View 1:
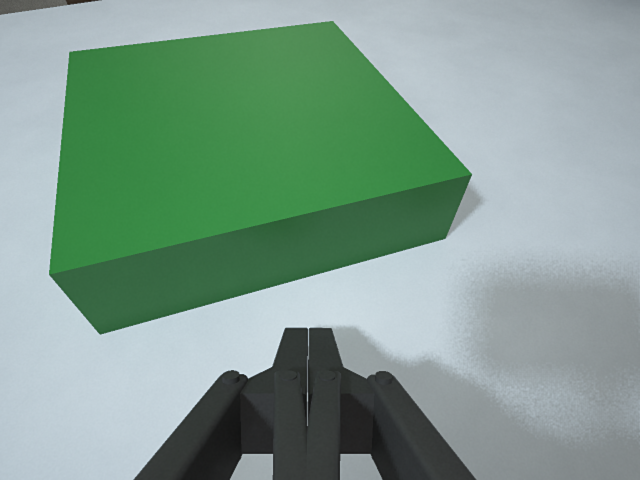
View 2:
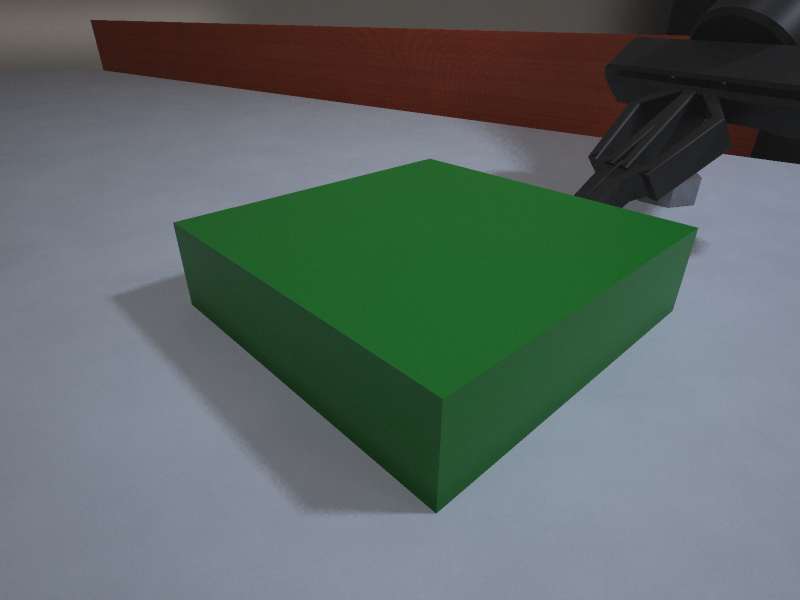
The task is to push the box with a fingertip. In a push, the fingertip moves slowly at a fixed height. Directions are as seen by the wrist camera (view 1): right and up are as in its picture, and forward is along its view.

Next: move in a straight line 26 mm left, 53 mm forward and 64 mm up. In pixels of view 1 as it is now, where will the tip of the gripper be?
(258, 192)

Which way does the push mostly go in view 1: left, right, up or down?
up

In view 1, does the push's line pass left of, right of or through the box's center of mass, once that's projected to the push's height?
Through it

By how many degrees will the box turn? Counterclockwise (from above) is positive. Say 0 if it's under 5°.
0
